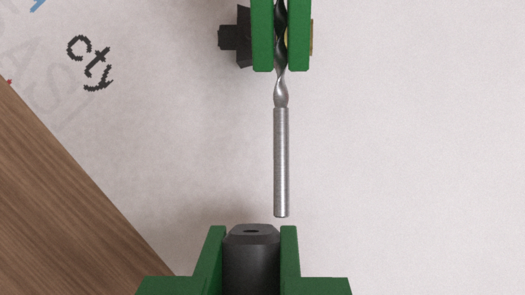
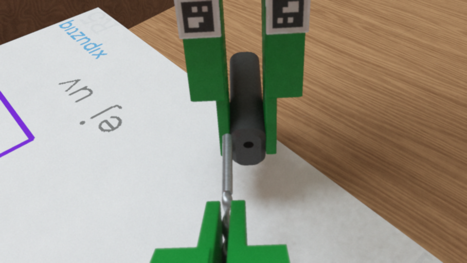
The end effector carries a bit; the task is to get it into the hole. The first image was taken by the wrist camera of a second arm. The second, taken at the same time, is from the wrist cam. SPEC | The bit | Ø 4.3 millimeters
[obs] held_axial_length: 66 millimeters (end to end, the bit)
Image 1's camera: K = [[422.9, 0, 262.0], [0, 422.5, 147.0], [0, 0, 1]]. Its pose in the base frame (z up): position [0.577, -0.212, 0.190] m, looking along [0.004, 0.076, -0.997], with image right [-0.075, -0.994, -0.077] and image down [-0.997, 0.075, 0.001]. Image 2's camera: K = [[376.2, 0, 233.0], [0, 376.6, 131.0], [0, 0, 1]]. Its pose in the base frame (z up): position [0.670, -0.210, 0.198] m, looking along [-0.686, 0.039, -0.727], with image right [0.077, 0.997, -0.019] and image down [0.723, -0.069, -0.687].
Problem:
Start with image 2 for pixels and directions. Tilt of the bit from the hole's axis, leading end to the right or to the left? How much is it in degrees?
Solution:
0 degrees
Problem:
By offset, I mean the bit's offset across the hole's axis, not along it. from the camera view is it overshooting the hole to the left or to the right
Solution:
to the left
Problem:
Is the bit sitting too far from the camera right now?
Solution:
No
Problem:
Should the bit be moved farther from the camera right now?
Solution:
Yes
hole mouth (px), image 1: (251, 231)
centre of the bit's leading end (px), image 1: (281, 217)
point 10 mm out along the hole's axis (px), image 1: (250, 197)
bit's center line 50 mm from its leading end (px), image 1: (280, 32)
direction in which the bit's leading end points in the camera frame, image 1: [0.00, 1.00, -0.04]
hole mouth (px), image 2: (248, 144)
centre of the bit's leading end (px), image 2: (227, 136)
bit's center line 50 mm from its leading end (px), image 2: (227, 244)
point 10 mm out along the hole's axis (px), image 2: (249, 161)
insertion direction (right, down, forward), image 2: [-0.01, -0.76, 0.66]
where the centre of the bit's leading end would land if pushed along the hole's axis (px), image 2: (227, 126)
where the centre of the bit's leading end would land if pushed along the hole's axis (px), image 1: (281, 239)
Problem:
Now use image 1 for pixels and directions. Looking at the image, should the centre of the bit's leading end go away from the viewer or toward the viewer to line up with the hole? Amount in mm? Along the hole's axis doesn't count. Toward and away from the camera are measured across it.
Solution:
away, 14.4 mm
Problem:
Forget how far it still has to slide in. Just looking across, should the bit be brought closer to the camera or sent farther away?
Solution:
farther away
